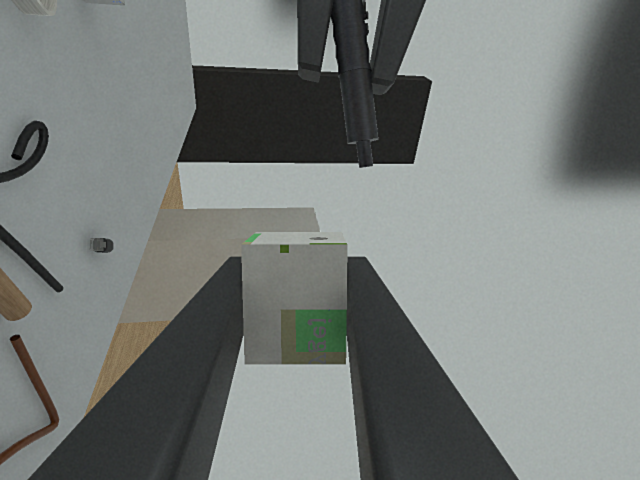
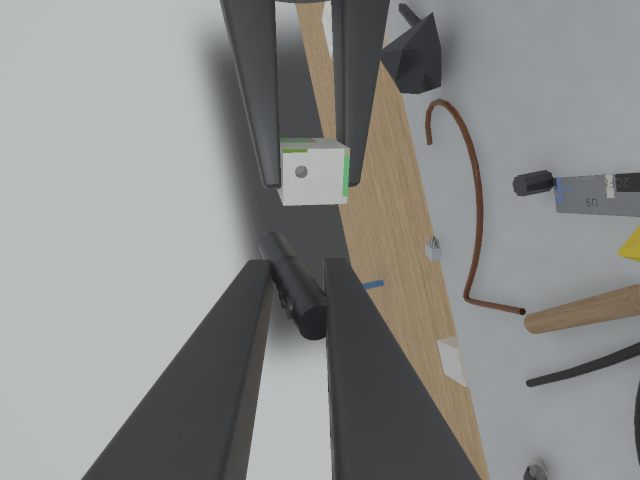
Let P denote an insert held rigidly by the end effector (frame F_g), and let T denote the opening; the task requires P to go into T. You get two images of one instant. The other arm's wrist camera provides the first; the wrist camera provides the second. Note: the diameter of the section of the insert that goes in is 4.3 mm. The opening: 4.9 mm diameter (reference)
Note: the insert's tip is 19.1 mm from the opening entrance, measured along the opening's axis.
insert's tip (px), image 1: (366, 167)
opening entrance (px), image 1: (318, 238)
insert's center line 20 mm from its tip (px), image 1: (357, 98)
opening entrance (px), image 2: (301, 171)
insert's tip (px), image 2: (267, 236)
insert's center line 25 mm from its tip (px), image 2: (286, 268)
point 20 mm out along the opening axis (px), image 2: (310, 184)
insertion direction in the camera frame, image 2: [-0.19, -0.36, 0.91]
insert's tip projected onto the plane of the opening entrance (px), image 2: (264, 218)
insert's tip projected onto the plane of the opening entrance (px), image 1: (365, 229)
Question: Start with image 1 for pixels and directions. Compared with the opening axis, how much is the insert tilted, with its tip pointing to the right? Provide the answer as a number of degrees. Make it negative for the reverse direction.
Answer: 8
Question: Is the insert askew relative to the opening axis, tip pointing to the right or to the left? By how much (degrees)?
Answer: 8° right
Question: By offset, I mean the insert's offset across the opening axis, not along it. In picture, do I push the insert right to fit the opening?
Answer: No
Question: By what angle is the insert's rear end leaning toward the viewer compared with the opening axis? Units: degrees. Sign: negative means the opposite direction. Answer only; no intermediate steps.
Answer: 0
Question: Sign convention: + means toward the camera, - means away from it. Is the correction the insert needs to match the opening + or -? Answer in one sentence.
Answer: The correction is +.
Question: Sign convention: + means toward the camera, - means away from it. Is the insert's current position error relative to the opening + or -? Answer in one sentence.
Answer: The error is -.
